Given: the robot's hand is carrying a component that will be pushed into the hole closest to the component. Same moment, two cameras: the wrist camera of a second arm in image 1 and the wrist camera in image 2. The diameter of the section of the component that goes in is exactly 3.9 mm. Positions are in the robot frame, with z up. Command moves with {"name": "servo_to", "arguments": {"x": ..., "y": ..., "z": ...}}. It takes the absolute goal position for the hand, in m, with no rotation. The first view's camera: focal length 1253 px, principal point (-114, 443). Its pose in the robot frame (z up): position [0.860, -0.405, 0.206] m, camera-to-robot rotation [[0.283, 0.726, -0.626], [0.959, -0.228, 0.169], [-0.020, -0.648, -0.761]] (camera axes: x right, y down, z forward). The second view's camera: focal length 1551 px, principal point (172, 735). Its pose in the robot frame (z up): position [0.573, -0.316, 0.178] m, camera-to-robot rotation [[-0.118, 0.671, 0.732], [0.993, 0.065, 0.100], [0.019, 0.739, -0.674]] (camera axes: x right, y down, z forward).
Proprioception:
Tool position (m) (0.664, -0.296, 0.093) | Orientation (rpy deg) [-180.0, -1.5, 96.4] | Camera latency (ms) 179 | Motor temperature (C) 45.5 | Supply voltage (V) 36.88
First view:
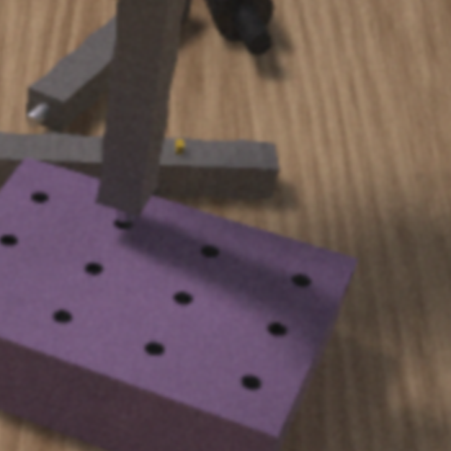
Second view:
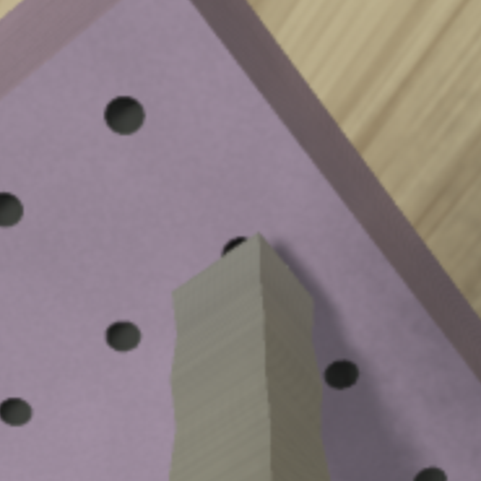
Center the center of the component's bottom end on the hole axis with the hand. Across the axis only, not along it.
{"name": "servo_to", "arguments": {"x": 0.664, "y": -0.296, "z": 0.093}}

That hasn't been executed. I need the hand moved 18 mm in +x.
{"name": "servo_to", "arguments": {"x": 0.682, "y": -0.296, "z": 0.093}}
